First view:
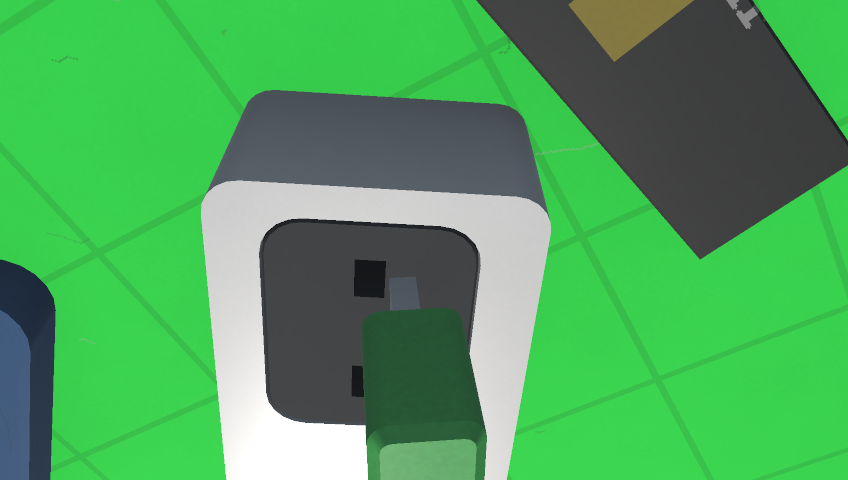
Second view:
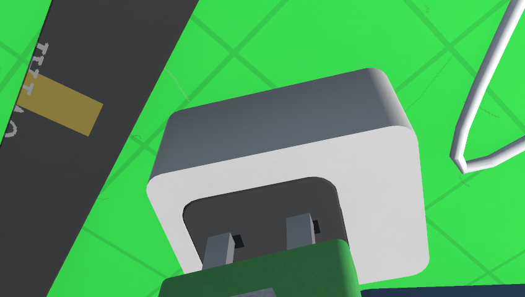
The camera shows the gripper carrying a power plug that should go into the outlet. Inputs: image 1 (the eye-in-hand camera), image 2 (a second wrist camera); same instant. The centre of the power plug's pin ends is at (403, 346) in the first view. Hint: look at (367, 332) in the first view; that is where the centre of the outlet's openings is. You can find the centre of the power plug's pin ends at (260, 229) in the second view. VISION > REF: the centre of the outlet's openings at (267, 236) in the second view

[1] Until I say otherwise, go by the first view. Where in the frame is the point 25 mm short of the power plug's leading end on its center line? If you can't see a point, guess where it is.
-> (416, 465)
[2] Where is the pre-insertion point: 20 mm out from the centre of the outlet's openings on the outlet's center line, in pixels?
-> (359, 420)
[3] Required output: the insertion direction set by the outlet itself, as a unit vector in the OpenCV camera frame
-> [0.00, -0.54, 0.84]
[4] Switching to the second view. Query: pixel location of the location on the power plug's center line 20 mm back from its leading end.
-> (257, 282)
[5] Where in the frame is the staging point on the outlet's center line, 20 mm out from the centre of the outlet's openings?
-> (268, 291)
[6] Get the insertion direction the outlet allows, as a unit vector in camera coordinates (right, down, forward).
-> [0.00, -0.54, 0.84]
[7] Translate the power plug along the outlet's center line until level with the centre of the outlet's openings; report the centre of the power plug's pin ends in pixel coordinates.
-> (260, 220)
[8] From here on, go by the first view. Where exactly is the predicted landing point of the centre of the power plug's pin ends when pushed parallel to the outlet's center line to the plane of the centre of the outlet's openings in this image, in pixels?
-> (404, 331)
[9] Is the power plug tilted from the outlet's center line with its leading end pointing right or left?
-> left
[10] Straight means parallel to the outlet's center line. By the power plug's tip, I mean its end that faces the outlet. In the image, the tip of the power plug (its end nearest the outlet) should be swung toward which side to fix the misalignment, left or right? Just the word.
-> right
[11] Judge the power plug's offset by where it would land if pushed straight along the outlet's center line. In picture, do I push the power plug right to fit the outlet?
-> No
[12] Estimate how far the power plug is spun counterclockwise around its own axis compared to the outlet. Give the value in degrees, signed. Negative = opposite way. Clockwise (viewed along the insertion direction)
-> 4
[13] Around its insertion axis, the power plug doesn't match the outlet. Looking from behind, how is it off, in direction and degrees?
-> Counter-clockwise by 4°
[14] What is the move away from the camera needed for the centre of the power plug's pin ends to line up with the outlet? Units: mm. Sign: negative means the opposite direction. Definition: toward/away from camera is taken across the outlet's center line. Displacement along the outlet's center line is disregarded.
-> 0.7
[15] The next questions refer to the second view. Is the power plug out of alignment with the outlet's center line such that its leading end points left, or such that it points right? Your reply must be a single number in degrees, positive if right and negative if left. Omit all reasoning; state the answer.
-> 1
